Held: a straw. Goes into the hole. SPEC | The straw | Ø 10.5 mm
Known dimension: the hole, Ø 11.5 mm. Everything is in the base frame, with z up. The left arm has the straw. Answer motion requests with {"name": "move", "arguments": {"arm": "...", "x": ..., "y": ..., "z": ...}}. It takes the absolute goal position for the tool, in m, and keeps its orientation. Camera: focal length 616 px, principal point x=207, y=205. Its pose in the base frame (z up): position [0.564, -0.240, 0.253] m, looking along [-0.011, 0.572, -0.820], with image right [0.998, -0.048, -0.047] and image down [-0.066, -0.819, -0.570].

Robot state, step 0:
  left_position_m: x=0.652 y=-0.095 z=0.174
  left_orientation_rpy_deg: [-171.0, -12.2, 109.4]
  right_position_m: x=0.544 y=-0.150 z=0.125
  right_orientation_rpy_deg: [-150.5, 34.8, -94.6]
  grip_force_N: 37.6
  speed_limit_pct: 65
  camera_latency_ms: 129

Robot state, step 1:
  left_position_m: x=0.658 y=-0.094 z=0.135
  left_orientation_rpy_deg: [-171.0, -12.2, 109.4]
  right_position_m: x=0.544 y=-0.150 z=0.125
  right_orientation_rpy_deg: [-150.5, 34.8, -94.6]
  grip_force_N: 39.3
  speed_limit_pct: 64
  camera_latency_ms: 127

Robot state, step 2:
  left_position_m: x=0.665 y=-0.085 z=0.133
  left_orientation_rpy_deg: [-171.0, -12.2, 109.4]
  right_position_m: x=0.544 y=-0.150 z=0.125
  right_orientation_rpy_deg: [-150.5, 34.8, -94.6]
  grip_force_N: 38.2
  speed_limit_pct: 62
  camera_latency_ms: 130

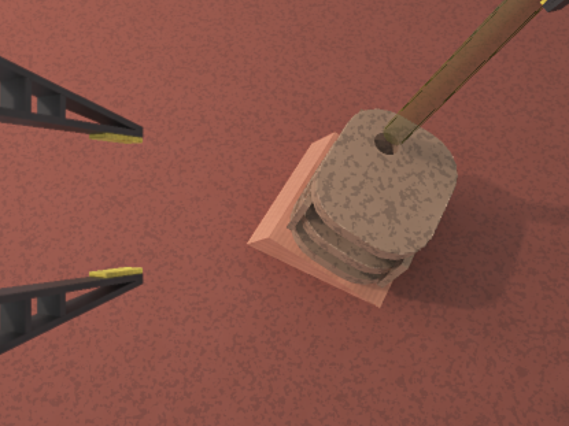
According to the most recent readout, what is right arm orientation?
[-150.5, 34.8, -94.6]
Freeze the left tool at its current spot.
{"name": "move", "arguments": {"arm": "left", "x": 0.665, "y": -0.085, "z": 0.133}}
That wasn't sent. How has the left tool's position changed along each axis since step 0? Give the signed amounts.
x=0.013 y=0.010 z=-0.041
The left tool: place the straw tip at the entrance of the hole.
{"name": "move", "arguments": {"arm": "left", "x": 0.663, "y": -0.086, "z": 0.128}}
